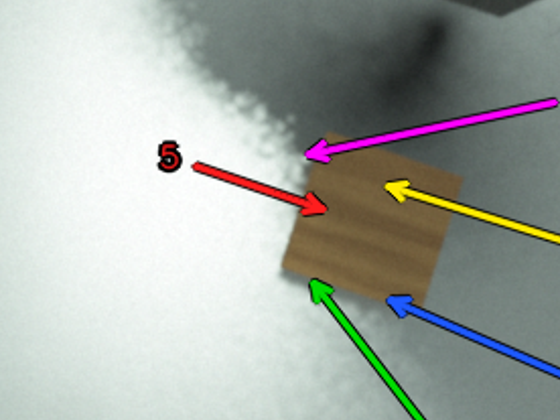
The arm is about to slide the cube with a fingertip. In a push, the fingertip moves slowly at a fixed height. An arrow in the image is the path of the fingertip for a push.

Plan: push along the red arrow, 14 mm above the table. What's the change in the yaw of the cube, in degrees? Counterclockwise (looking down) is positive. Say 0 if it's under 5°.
0

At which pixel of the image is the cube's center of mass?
[366, 224]

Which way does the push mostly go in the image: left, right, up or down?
right
